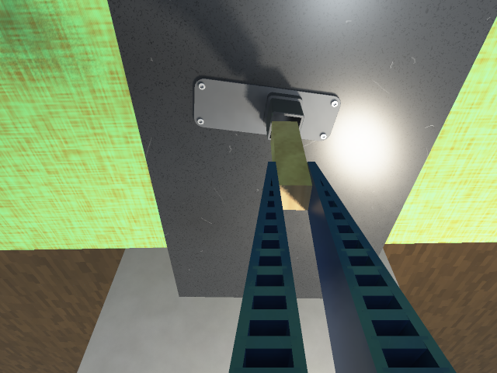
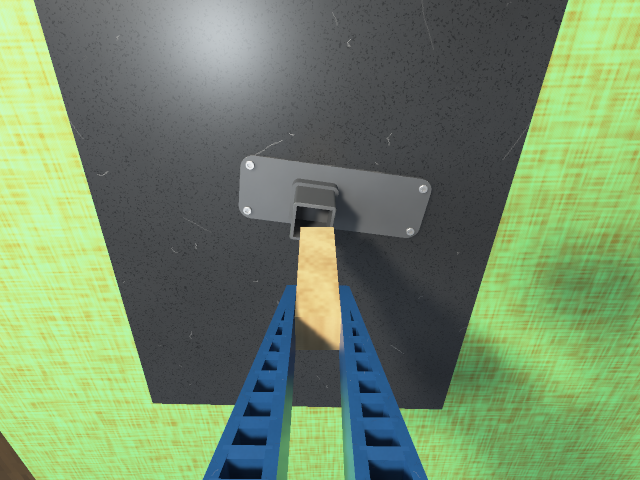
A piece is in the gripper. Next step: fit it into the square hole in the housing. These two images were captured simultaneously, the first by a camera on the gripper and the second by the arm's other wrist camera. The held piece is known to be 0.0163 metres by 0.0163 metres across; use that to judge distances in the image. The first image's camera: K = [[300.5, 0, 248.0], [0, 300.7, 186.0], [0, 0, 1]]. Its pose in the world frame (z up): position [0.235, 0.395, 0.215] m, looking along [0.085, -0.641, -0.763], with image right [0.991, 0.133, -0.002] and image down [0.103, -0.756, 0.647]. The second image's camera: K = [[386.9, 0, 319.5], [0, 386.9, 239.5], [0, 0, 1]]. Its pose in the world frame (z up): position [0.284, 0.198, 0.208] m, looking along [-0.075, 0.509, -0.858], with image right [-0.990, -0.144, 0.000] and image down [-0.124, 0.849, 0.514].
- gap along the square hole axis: 12 mm
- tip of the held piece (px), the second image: (317, 241)
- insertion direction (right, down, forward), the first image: [0.00, -0.65, 0.76]
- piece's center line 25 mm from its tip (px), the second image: (317, 270)
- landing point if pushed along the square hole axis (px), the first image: (282, 123)
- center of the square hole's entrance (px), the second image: (312, 224)
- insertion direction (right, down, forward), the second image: [0.00, -0.51, 0.86]

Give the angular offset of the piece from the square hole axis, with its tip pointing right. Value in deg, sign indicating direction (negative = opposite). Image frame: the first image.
0
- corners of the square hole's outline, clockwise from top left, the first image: (274, 114), (301, 117), (295, 141), (269, 138)

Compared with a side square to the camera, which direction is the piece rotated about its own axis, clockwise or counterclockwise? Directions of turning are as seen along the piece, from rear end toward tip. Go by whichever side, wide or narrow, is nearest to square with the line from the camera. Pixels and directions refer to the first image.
clockwise
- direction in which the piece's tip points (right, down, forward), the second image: [-0.01, -0.52, 0.85]

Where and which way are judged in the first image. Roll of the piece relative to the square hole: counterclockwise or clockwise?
counterclockwise

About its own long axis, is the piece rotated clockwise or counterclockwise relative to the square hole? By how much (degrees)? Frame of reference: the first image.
8 degrees counterclockwise
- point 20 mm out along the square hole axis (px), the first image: (288, 143)
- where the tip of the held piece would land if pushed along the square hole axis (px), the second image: (317, 229)
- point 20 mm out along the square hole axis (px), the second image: (311, 243)
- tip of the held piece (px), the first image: (283, 132)

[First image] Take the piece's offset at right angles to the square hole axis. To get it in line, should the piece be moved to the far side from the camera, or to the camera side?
To the far side from the camera, 4 mm.
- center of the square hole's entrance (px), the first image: (285, 128)
